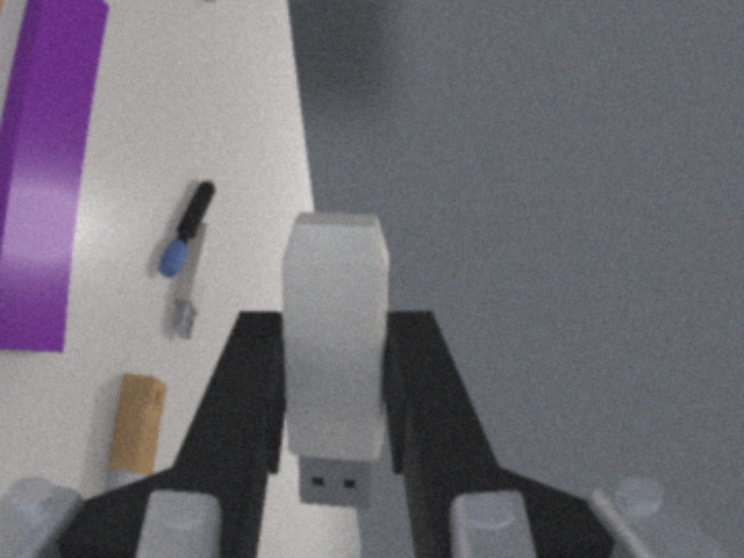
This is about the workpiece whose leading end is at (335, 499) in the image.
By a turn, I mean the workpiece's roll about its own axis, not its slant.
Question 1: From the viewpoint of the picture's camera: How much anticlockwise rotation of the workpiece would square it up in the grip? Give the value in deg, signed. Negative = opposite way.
+7.4

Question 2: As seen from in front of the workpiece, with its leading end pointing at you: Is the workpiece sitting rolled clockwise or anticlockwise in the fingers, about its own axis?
Anticlockwise

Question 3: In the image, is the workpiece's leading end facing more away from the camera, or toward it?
Away

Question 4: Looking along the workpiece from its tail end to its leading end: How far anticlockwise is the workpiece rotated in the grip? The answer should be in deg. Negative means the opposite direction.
-7.4
